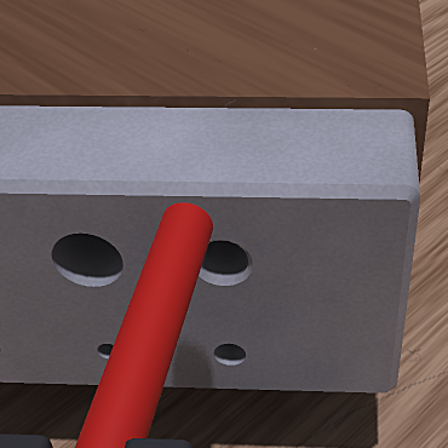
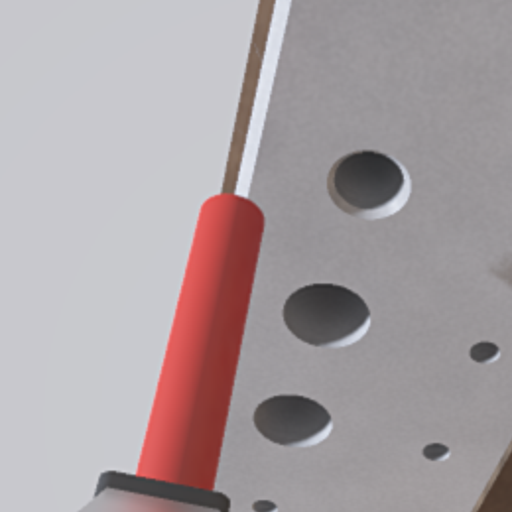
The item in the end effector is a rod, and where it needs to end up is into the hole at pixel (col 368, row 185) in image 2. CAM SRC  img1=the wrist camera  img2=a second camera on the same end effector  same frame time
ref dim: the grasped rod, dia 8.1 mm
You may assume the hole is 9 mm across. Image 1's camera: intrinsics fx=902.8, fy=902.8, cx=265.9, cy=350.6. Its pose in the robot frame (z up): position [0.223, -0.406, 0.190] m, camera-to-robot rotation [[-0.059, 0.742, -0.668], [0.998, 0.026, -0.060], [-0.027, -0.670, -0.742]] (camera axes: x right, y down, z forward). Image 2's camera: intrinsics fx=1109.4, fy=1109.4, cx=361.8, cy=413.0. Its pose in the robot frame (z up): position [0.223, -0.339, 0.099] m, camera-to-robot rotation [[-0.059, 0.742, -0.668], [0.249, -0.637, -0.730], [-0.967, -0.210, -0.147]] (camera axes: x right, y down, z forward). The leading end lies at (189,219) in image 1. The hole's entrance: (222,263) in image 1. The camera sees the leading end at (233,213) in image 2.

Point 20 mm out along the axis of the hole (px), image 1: (210,348)
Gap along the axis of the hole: 7 mm
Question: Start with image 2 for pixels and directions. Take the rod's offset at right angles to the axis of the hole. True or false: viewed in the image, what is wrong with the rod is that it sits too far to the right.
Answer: False
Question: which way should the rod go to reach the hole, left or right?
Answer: right
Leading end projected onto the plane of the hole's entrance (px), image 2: (241,177)
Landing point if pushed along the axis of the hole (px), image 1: (194,189)
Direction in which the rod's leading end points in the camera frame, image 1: [0.17, -0.74, 0.66]
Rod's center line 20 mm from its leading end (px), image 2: (206,337)
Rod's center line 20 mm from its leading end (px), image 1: (157,309)
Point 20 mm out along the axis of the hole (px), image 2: (359,290)
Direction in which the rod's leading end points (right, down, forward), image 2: [0.08, -0.81, 0.59]
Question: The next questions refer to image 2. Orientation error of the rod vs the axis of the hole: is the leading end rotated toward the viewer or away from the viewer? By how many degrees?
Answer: 6° toward
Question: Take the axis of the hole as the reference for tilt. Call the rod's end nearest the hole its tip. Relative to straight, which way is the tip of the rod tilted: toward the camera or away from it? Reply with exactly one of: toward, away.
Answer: toward
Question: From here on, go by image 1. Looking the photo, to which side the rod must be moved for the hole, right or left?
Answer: Right
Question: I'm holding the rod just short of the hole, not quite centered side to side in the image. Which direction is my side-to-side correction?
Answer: Rightward.
